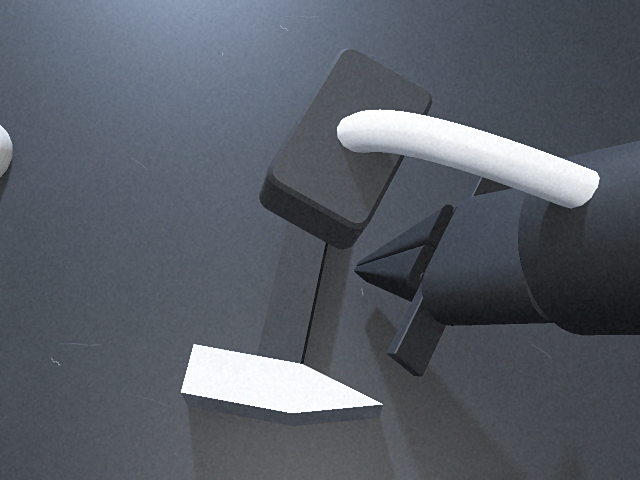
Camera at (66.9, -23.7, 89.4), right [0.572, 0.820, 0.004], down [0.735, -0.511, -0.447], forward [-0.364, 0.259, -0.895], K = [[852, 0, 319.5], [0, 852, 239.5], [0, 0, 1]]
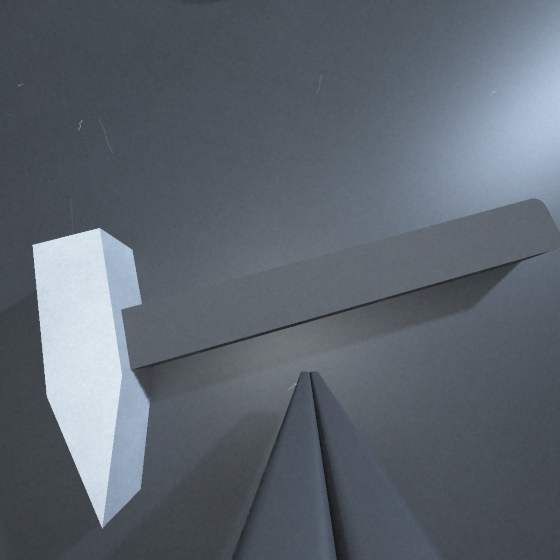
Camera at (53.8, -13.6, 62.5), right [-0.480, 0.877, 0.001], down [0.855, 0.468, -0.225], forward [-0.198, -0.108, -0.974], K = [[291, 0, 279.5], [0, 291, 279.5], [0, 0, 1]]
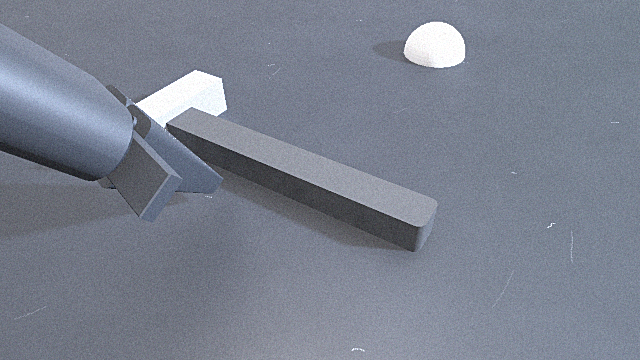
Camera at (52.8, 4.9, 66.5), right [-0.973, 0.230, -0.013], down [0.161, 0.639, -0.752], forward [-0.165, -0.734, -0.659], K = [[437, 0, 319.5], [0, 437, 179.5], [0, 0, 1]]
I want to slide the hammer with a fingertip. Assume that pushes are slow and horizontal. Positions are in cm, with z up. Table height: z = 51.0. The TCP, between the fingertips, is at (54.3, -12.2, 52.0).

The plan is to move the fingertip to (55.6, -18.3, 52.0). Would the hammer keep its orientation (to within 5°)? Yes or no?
No

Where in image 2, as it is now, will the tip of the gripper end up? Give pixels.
(137, 326)
